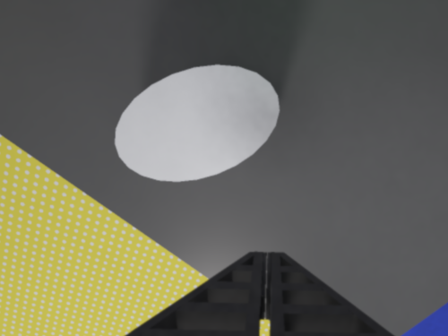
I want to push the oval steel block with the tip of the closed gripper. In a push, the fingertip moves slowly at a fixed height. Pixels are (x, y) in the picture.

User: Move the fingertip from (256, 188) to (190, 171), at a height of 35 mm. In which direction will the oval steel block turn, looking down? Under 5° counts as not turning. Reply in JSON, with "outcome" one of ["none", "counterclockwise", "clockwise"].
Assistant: {"outcome": "clockwise"}
